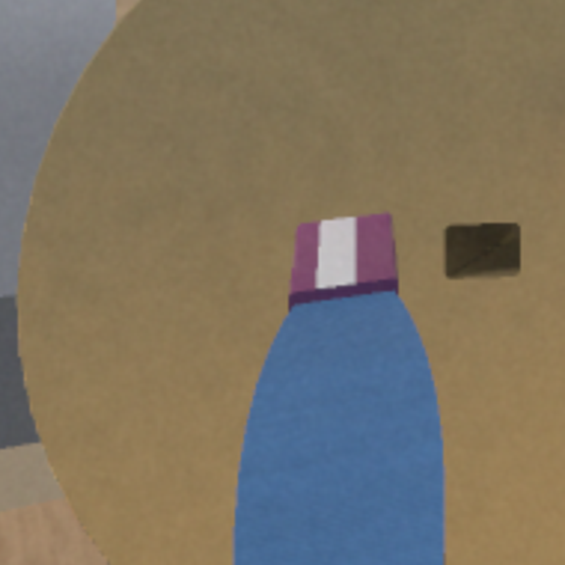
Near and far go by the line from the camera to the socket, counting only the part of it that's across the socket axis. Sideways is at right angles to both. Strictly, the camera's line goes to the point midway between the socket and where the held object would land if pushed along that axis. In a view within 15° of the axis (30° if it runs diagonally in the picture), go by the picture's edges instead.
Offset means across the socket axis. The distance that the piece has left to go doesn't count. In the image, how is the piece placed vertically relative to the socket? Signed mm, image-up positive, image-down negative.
+6 mm
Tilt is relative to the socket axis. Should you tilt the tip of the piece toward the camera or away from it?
toward
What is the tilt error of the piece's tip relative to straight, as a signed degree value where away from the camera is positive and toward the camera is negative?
+22°
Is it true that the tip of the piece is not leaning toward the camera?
Yes
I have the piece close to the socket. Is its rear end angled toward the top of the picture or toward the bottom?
Bottom
